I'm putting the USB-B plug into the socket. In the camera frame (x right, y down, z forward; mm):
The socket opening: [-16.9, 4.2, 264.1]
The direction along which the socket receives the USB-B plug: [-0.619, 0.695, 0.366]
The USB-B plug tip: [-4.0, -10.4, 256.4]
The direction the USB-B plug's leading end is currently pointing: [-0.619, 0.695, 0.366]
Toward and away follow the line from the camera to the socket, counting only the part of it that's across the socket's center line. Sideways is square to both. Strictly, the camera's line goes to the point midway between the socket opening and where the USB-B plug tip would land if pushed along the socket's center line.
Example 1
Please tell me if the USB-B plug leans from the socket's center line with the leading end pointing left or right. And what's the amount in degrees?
0°
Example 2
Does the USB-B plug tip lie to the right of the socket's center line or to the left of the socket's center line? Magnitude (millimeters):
0.0 mm
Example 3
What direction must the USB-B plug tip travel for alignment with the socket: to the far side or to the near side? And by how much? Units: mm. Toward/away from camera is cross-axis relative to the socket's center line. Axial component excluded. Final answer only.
0.0 mm
